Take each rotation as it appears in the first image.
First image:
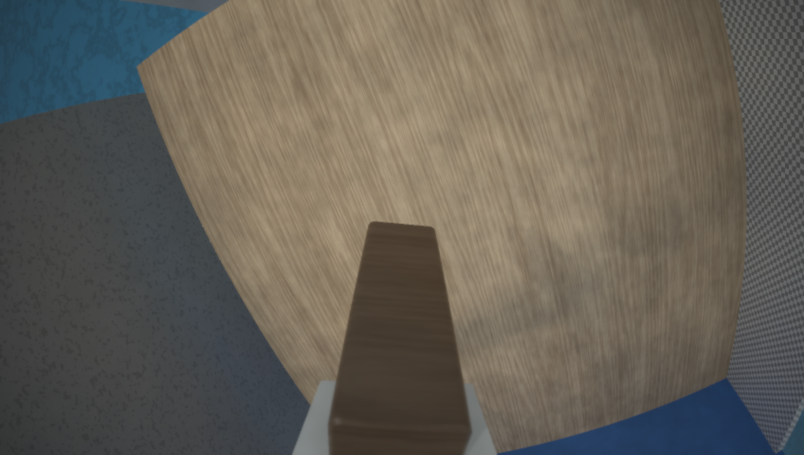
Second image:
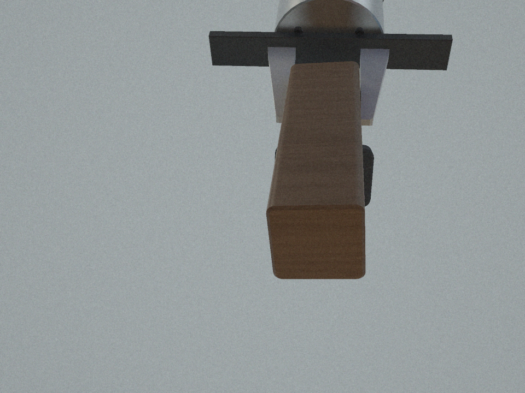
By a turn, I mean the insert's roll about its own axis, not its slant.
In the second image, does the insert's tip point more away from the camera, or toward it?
toward
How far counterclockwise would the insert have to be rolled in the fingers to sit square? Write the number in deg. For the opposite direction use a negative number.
4
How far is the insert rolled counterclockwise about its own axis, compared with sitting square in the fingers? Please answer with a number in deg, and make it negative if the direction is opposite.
-4
